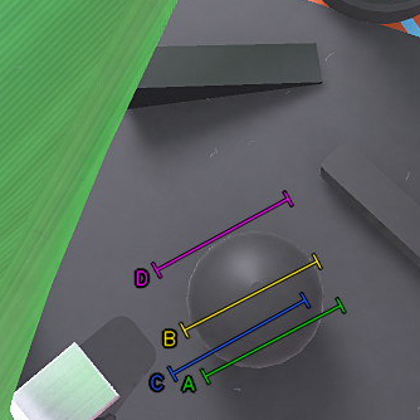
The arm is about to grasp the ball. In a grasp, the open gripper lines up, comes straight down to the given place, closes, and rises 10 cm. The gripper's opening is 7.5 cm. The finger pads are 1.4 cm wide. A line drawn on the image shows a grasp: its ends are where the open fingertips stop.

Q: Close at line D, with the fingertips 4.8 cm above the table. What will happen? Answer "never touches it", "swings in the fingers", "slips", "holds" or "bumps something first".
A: slips
